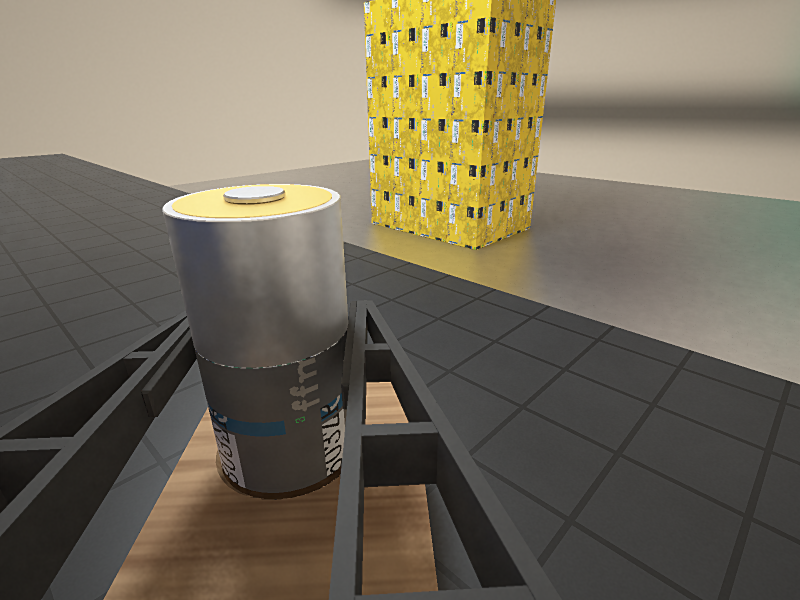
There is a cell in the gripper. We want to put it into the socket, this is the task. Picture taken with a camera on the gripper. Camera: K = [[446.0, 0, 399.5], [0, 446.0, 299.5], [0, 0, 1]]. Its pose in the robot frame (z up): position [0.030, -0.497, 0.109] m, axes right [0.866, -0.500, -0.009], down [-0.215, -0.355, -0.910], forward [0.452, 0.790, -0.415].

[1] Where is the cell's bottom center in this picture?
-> [290, 441]

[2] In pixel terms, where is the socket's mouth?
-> [290, 441]

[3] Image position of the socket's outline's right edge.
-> [355, 427]

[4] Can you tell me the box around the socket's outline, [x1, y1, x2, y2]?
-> [220, 400, 356, 495]

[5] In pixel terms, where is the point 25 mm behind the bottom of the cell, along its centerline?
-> [278, 356]

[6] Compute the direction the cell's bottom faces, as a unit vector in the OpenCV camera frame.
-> [0.01, 0.91, 0.42]

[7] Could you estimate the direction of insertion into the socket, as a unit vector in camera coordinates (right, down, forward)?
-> [0.01, 0.91, 0.42]

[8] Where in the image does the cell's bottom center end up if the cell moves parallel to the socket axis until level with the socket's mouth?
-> [290, 441]

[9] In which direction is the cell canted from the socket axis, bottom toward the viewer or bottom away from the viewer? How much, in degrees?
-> 0°

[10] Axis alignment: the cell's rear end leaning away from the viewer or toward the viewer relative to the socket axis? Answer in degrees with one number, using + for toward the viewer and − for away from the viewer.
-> 0

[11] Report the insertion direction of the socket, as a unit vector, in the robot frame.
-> [0.00, 0.00, -1.00]

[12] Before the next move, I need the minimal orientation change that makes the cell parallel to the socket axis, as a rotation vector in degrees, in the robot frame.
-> [0, 0, 0]

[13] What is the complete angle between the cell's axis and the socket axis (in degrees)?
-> 0
